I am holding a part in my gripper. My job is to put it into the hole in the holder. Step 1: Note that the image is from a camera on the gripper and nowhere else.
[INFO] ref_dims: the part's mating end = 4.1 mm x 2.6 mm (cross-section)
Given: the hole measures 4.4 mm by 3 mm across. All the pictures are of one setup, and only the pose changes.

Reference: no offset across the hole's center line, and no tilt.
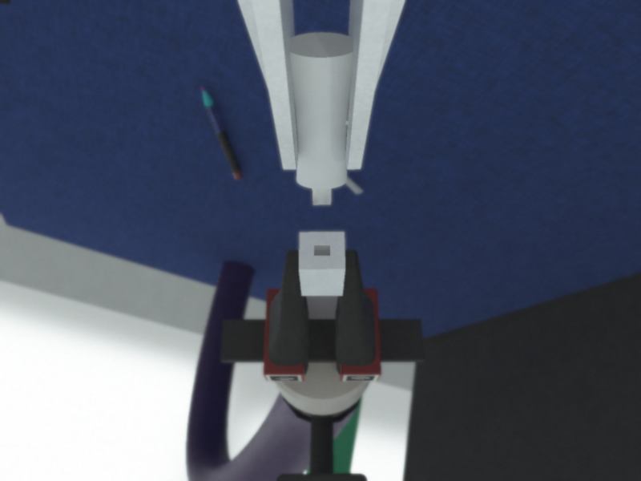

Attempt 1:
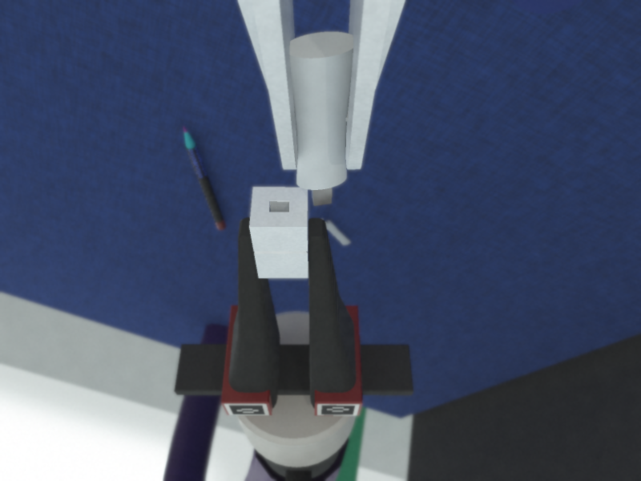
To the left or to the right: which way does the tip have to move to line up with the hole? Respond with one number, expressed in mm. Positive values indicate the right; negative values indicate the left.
-10
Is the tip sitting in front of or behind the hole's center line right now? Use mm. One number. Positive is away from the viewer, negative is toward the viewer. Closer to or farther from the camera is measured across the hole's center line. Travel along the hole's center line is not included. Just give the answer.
1
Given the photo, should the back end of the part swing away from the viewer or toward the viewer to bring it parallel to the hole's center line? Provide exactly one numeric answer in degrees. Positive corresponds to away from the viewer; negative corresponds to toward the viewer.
9
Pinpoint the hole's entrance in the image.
[279, 206]

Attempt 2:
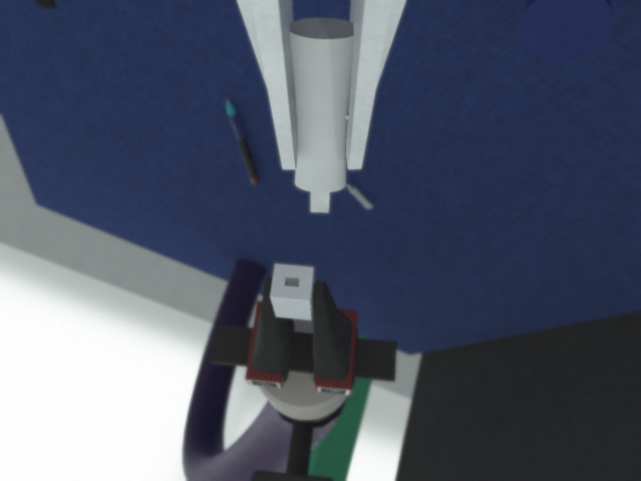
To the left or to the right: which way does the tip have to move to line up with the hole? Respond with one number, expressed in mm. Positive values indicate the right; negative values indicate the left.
-9
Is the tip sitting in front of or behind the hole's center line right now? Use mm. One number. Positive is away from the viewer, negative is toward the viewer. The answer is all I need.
-3
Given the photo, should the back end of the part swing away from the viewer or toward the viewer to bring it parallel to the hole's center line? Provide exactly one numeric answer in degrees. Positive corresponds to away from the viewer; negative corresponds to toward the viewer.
-6
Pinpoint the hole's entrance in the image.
[292, 281]

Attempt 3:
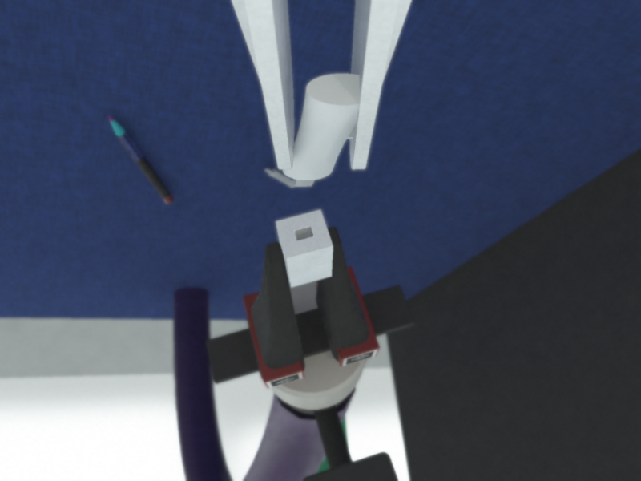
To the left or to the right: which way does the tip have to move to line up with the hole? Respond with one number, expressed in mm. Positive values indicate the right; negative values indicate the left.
-1
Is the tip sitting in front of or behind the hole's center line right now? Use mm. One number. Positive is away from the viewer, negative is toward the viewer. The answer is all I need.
3
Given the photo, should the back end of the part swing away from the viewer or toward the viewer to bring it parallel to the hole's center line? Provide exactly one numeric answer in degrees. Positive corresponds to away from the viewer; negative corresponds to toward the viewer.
15
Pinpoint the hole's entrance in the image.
[303, 233]

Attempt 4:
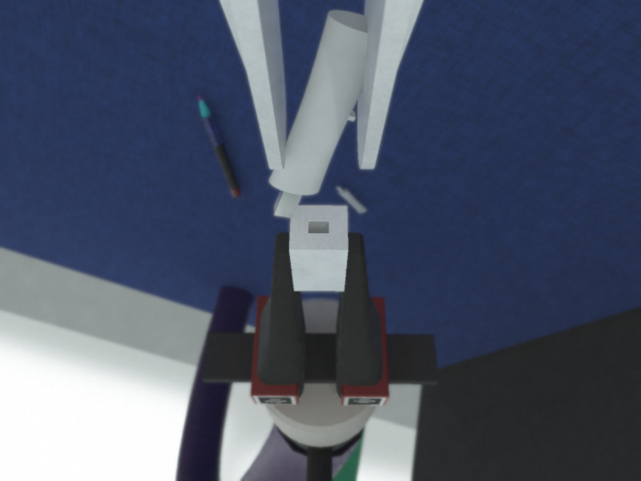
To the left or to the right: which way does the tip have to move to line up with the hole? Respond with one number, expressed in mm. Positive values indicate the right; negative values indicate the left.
8
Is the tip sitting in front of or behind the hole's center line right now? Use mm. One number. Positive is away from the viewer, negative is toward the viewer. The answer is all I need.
3
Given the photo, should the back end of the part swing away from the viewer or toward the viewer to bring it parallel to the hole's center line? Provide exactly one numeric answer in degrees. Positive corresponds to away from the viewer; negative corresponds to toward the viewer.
-8
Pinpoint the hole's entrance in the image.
[318, 227]

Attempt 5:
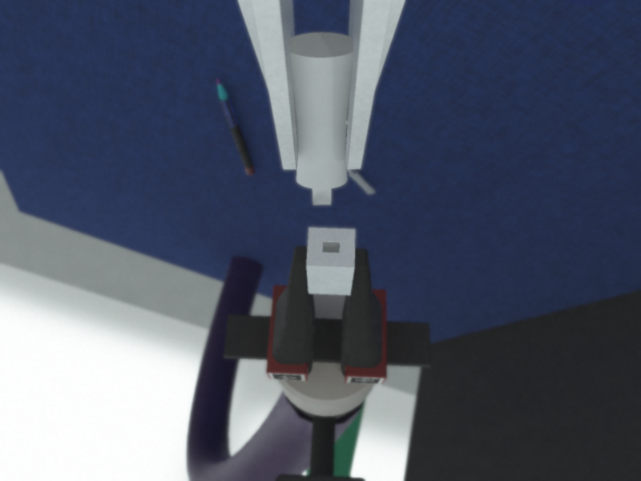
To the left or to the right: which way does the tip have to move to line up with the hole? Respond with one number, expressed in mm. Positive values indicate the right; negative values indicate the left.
2
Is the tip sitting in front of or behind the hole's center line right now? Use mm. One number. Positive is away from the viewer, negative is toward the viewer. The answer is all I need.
1
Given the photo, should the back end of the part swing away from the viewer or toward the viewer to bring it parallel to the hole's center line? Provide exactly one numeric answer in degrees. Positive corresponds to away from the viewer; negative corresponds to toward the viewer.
0
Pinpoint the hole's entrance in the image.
[331, 246]

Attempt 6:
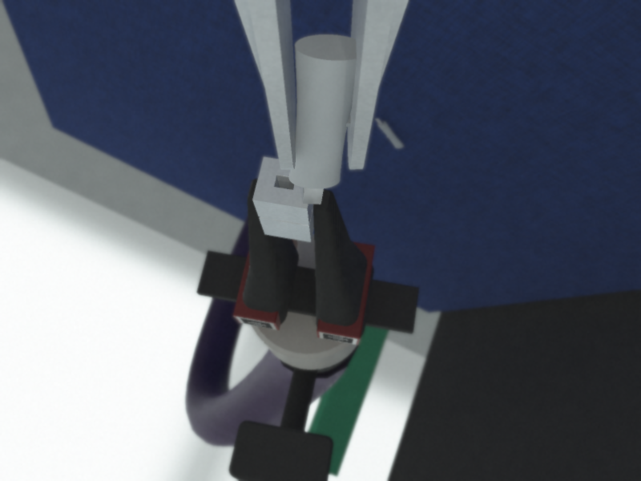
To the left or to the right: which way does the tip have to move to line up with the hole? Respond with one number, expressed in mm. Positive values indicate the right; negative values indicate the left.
-5
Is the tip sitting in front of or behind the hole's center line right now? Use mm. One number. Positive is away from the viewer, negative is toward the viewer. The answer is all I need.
-5
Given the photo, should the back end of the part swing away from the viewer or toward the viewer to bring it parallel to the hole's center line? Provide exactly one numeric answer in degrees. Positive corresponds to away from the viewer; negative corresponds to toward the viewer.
-3
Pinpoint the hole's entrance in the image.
[284, 182]
